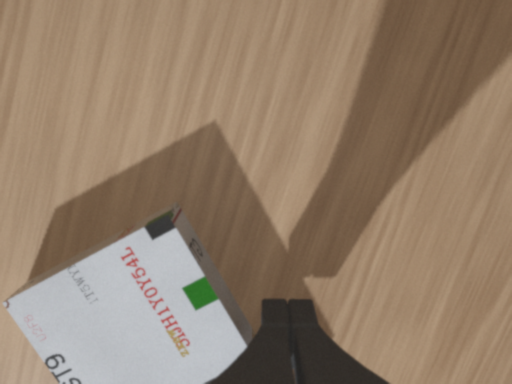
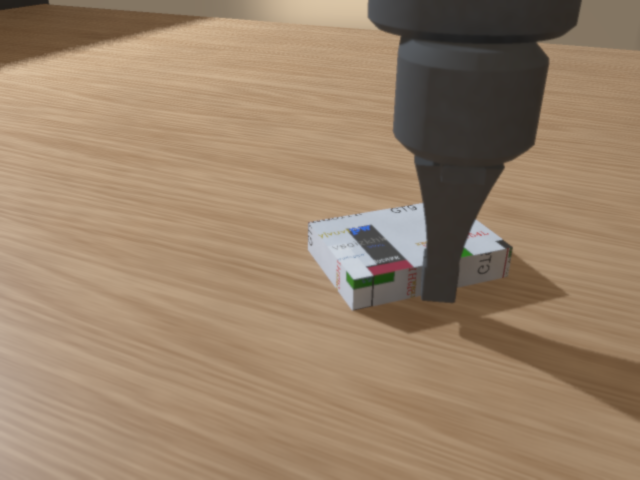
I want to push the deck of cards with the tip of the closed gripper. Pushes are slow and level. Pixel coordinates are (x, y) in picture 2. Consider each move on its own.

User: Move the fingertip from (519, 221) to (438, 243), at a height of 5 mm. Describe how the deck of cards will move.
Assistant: It slides along with almost no turn.

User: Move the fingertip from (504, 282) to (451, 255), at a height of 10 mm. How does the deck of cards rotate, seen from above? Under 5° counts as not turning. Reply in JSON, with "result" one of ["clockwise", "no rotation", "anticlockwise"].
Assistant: {"result": "anticlockwise"}

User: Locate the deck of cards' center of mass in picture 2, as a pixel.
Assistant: (405, 248)
